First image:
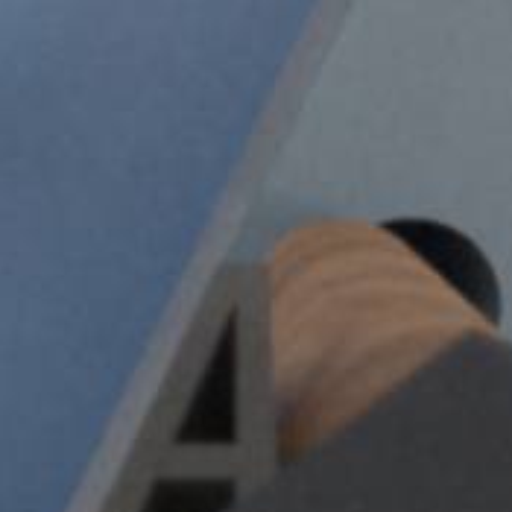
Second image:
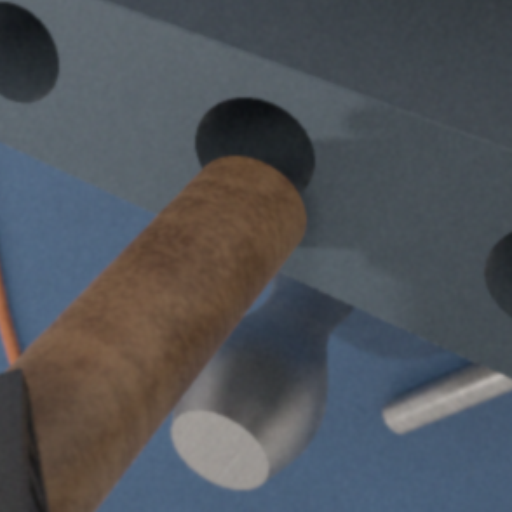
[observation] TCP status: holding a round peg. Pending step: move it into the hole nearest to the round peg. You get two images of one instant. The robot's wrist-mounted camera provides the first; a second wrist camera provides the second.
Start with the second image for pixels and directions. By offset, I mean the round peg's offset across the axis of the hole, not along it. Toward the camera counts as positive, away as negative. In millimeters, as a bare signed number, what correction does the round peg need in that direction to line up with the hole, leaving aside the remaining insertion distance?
5.5
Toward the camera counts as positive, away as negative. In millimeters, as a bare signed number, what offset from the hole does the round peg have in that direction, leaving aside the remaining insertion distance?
-5.5
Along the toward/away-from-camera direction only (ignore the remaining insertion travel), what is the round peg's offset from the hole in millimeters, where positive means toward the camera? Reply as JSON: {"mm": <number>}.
{"mm": -5.5}
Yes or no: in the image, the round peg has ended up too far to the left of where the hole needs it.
No
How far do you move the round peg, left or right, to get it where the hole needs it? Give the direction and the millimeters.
4.1 mm left
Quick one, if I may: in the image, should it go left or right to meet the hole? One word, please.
left
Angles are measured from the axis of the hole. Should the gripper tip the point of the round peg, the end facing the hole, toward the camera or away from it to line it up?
Away from it
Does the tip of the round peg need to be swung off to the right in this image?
No.
